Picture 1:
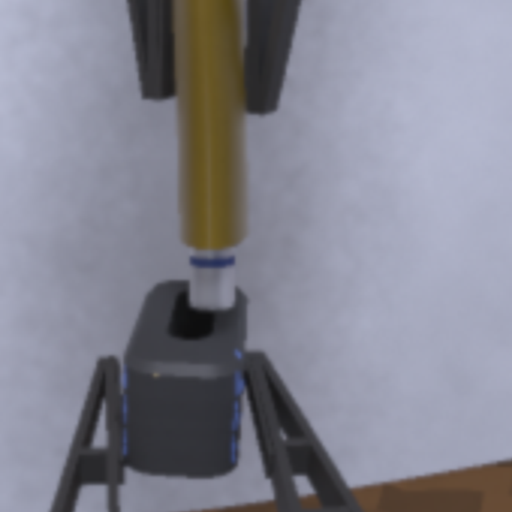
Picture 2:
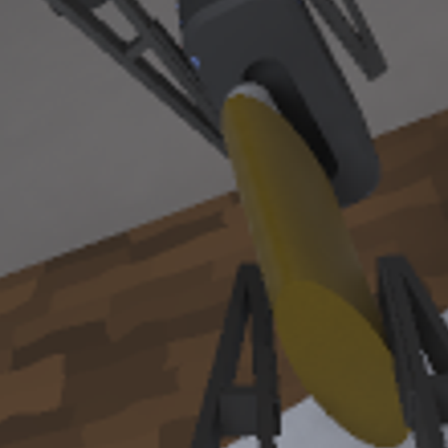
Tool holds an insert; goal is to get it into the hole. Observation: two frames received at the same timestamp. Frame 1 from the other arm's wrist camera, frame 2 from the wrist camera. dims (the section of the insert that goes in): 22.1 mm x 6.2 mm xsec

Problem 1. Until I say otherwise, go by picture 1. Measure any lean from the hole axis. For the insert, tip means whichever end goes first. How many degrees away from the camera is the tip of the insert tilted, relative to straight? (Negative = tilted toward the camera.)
-6°
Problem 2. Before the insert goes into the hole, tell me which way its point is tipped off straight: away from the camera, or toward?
Toward
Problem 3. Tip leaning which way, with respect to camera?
Toward the camera.
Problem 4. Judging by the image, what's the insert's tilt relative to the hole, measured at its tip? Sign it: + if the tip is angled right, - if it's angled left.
2°
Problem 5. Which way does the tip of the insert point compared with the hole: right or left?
Right
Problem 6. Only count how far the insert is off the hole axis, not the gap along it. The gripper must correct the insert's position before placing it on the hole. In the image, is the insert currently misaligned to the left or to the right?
To the right
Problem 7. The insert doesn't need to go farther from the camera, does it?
Yes, it does.
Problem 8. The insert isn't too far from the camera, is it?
No, it isn't.
